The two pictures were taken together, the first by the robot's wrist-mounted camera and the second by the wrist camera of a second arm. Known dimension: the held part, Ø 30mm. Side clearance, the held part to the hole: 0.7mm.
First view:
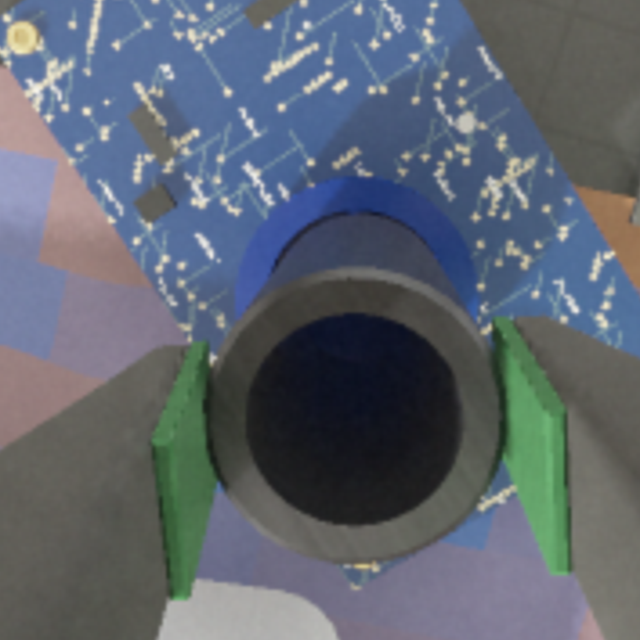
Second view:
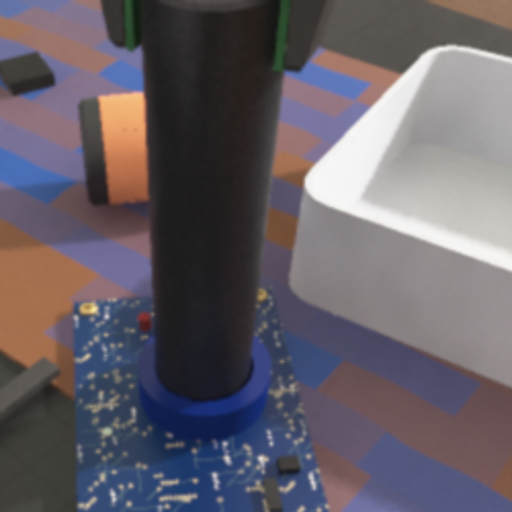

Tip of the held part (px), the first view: (359, 300)
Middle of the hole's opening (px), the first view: (355, 300)
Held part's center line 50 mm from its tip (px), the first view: (357, 340)
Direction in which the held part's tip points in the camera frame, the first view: [0.09, -0.20, 0.98]
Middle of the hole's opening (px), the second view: (204, 364)
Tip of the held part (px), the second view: (202, 363)
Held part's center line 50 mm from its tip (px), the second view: (207, 226)
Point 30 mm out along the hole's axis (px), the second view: (207, 289)
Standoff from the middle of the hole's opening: 0 mm
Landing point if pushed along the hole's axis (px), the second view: (202, 363)
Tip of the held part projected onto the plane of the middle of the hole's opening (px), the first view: (359, 300)
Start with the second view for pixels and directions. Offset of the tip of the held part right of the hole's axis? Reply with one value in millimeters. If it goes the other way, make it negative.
0
